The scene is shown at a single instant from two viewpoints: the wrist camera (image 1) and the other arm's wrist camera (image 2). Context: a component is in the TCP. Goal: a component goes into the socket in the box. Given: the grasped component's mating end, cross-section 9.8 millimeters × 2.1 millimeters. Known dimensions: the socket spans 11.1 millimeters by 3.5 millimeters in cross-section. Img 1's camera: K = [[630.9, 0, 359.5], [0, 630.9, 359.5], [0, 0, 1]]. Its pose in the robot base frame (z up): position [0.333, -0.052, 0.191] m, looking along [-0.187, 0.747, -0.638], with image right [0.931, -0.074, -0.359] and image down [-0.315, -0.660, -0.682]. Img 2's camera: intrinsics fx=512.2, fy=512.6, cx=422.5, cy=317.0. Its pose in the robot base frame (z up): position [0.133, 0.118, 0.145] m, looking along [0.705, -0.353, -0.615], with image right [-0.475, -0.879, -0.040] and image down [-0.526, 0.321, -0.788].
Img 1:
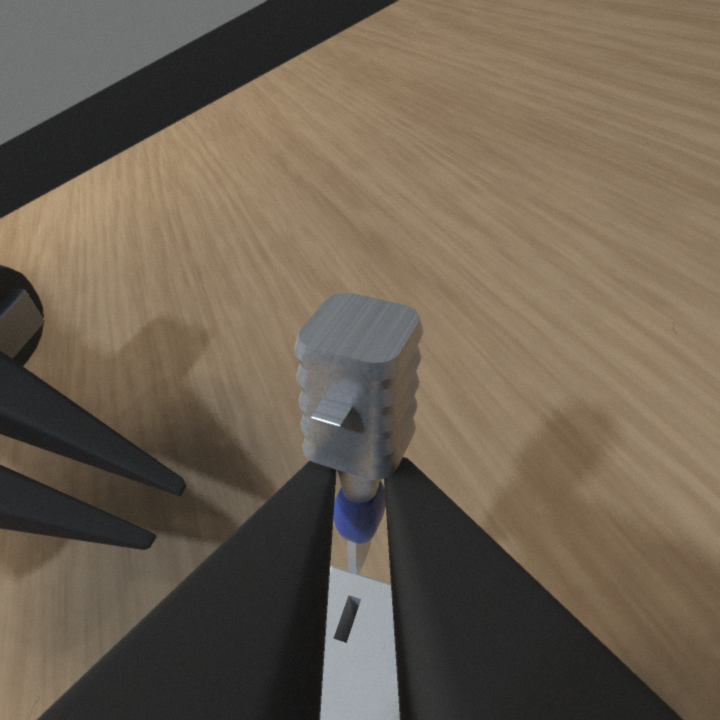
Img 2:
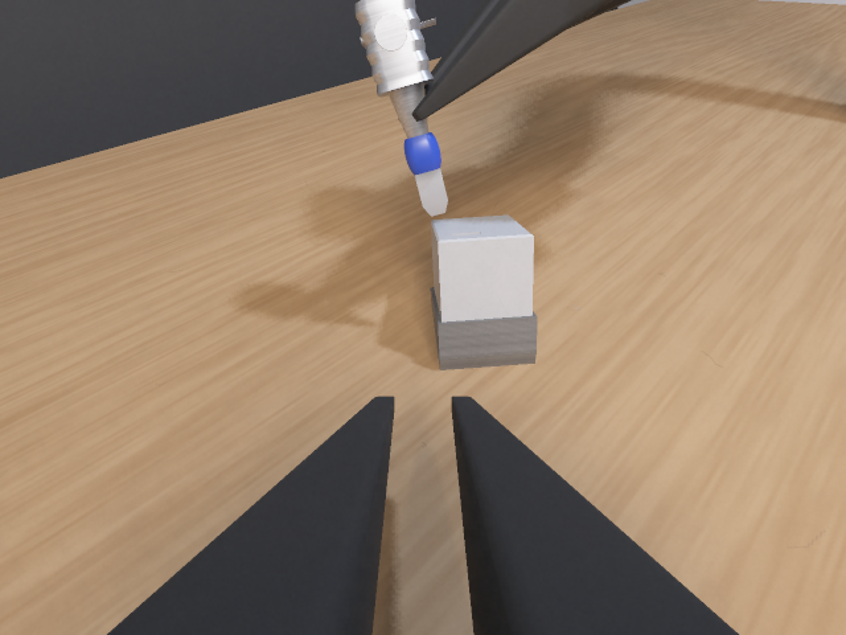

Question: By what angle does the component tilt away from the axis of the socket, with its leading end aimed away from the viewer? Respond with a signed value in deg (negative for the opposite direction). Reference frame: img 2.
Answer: 0
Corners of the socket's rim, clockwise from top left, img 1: [348, 595], [361, 599], [346, 643], [333, 638]
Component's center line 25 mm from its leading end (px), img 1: [360, 500]
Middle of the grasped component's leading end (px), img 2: [438, 214]
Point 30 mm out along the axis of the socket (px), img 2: [464, 152]
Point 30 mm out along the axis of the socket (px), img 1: [332, 569]
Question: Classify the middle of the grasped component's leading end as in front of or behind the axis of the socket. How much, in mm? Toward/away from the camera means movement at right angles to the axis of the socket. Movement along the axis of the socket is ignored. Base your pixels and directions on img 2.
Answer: 0.6 mm in front
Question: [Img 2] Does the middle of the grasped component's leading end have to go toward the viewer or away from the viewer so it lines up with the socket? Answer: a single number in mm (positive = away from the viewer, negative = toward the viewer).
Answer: 0.6
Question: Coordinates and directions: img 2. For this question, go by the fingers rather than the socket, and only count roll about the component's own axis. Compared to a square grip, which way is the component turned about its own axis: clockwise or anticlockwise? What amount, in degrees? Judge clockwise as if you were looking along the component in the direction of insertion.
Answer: 23° clockwise
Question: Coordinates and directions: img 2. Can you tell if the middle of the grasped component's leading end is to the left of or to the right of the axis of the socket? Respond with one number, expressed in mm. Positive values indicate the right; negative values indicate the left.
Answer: -10.6
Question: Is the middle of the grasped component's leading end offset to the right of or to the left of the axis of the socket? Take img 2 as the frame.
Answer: Left
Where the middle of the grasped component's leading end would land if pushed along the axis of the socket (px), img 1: [362, 578]
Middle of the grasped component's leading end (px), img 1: [360, 565]
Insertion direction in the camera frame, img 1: [0.09, 0.65, 0.75]
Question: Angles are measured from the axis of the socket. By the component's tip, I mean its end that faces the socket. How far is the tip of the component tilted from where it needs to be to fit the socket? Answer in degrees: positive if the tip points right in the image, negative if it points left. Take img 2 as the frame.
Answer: +12°
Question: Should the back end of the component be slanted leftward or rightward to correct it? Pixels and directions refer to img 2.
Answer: It should be slanted rightward.
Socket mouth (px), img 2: [466, 233]
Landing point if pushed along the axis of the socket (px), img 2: [439, 235]
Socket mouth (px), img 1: [347, 618]
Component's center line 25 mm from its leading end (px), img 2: [421, 147]
